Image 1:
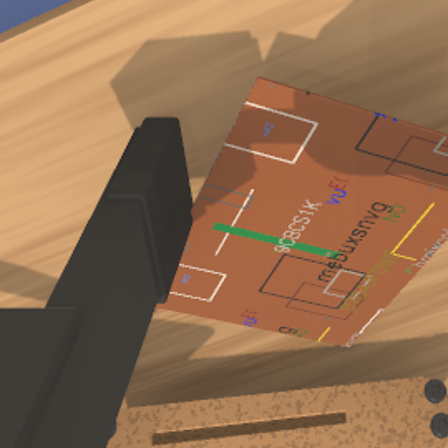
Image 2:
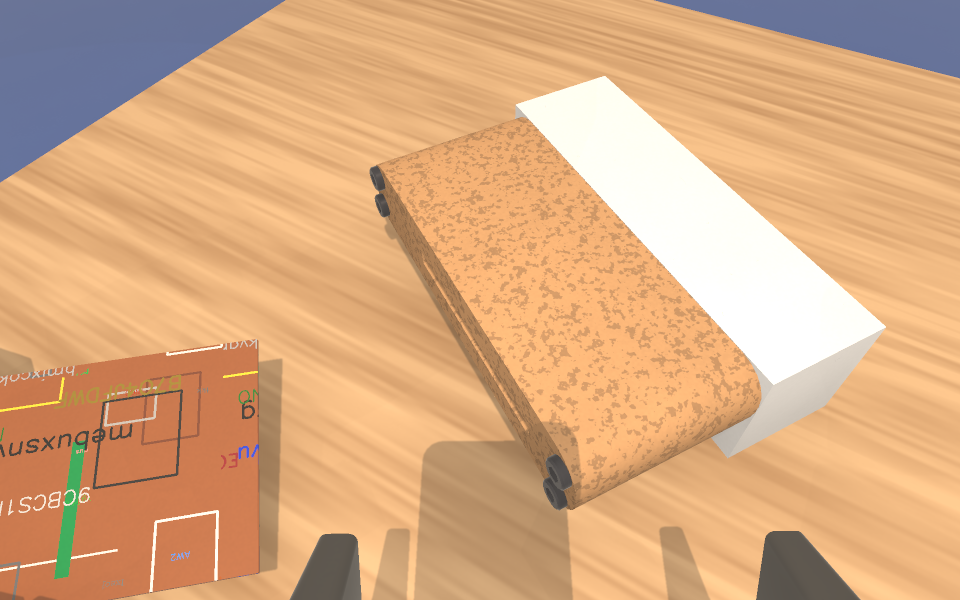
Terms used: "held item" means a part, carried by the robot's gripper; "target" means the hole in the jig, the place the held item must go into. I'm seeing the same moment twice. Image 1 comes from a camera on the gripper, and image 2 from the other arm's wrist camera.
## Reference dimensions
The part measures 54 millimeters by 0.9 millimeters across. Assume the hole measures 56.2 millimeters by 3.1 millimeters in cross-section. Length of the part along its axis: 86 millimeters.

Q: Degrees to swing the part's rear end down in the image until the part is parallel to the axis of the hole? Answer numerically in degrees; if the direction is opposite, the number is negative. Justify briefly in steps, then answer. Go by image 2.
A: Tip at [258, 445]
50 mm back along its center line: [25, 483]
If it were straight, that would be at [18, 549]
The difference has a component of 58.5 px up in the image
At about 4.74 px/mm, that's 58.5 / 4.74 = 12.3 mm
Its rear end leans asin(12.3 / 50) = 14° that way, so its tip points down in the image
Answer: 14

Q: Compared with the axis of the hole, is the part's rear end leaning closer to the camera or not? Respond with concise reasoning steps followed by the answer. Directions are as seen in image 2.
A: If it were straight, the part would be seen about 96° from end-on
It's seen about 105° from end-on
Its rear end leans 105 - 96 = 9° farther from the camera, so its tip points closer to the camera
Answer: No

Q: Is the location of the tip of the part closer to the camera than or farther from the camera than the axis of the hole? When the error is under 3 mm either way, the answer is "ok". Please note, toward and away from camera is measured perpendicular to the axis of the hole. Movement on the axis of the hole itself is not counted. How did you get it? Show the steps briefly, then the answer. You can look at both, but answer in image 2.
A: Image 2: tip at [258, 445], hole at [470, 335]
Image 1: tip at [251, 325], hole at [251, 427]
Let g be the gap along the axis, d the offset away from image 2's camera, and s the offset downward in image 2
s ≈ 4.3 mm
In image 2 it looks 53.4 mm out along the axis: 0.97 g + 0.23 d = 53.4
In image 1 it looks 22.9 mm out along the axis: 0.31 g + 0.84 d + 0.44 s = 22.9
Solving: g = 53.8 mm, d = 5.1 mm
Answer: Farther

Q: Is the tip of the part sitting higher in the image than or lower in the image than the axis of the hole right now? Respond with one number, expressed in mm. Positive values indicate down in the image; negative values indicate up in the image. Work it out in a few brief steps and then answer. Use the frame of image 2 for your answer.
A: Tip at [258, 445], hole at [470, 335]
Gap along the axis ≈ 53.7 mm
Pushed straight in, it lands at [472, 354]
Its miss has a component of 17.7 px down in the image
Scale that way ≈ 4.12 px/mm
Offset = 17.7 / 4.12 = 4.3 mm
Answer: 4.3

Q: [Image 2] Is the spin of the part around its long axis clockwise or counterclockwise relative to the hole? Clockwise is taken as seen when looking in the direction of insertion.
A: Clockwise

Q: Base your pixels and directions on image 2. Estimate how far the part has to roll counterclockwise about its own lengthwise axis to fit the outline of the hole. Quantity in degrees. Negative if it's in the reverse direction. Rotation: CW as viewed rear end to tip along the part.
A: 9
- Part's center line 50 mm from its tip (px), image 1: [324, 221]
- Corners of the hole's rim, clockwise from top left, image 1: [152, 433], [345, 411], [346, 421], [152, 444]
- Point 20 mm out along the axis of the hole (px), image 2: [392, 368]
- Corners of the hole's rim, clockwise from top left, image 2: [422, 255], [528, 426], [527, 433], [423, 262]
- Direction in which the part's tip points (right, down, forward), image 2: [0.99, -0.14, 0.09]
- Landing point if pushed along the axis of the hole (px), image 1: [248, 404]
